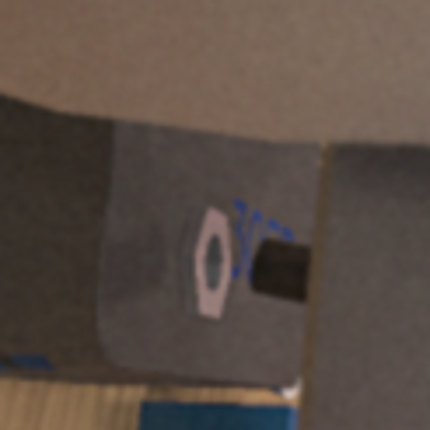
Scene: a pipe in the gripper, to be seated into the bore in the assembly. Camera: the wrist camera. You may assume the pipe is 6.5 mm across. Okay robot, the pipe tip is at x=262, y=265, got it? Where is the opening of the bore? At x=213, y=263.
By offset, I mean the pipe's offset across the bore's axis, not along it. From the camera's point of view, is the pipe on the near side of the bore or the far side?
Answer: The near side.
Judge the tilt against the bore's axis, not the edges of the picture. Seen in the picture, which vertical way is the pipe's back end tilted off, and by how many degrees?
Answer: Down, 11°
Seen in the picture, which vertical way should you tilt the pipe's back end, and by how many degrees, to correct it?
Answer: Up, 11°
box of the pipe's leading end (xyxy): [249, 236, 274, 293]
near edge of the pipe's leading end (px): x=251, y=264
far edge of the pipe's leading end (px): x=272, y=265
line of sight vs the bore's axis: 72°
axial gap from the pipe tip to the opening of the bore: 8 mm
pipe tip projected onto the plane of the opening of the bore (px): x=194, y=264
